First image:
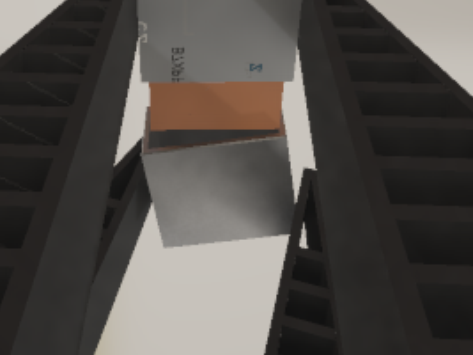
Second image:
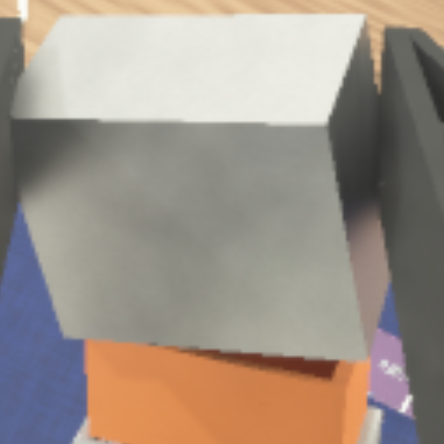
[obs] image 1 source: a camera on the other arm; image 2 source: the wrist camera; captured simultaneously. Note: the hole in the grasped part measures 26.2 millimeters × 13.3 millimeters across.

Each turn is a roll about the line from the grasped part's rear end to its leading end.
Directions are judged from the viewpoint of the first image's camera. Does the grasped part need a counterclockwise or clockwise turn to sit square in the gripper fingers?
Clockwise
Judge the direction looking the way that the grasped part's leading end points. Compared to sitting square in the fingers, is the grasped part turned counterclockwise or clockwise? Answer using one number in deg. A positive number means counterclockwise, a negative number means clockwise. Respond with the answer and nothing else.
-16
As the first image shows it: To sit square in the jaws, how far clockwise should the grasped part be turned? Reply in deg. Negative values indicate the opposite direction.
16
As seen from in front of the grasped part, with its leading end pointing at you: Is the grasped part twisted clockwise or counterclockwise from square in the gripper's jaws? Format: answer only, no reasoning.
Counterclockwise
